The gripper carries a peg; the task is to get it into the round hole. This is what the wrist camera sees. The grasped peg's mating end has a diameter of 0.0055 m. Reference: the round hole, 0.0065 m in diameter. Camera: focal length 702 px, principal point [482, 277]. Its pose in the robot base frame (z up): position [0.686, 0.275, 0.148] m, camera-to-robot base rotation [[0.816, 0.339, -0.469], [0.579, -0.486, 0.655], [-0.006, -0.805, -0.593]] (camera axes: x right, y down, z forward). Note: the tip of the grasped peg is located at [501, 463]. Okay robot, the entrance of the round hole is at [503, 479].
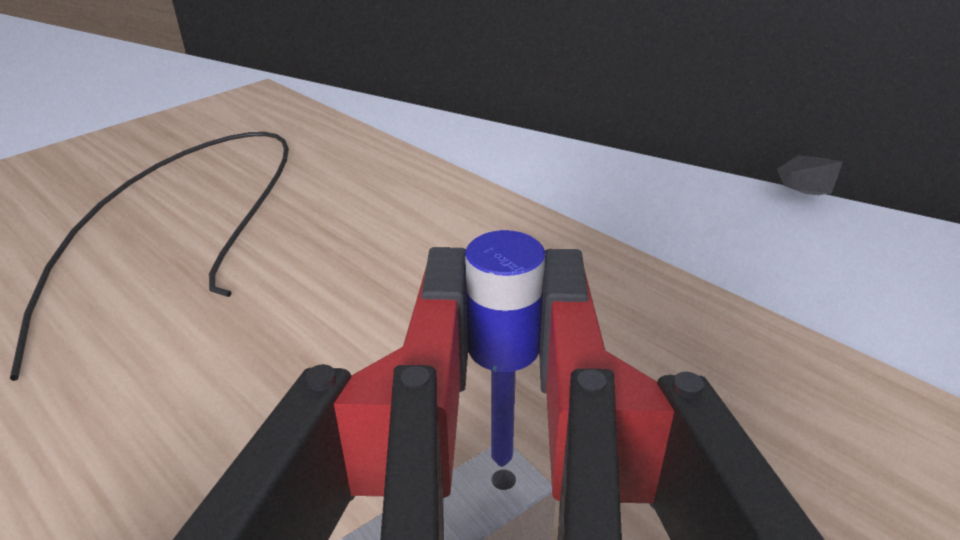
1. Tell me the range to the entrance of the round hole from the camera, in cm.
19.0 cm
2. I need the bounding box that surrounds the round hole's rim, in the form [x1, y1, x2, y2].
[491, 469, 516, 490]
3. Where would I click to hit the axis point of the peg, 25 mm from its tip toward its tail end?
[503, 392]
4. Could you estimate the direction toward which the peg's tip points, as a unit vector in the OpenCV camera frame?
[0.01, 0.81, 0.59]
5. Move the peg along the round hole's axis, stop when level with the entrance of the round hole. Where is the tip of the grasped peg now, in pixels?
[501, 484]
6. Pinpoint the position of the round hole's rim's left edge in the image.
[491, 479]
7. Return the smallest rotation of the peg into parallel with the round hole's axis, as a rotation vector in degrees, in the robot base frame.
[0, 0, 0]
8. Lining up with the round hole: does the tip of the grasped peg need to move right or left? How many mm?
1 mm right
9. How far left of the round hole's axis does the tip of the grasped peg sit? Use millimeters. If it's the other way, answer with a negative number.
1
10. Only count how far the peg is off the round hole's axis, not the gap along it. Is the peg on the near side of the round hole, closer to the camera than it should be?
Yes
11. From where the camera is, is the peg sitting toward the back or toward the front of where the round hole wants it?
front
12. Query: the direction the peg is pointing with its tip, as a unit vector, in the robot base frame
[0.00, 0.00, -1.00]
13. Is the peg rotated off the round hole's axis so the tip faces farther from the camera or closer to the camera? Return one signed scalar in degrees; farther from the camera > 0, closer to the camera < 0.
0
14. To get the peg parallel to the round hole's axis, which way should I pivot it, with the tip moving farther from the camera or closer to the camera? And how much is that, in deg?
0 deg
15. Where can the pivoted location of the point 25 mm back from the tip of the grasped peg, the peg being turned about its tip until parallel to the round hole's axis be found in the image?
[503, 392]
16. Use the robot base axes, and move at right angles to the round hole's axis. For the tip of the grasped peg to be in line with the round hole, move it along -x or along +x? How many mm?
0 mm
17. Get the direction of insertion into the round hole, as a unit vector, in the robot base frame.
[0.00, 0.00, -1.00]
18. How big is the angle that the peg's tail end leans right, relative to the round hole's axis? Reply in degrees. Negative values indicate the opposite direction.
0
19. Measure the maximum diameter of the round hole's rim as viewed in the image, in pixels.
25
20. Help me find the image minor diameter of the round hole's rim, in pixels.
20
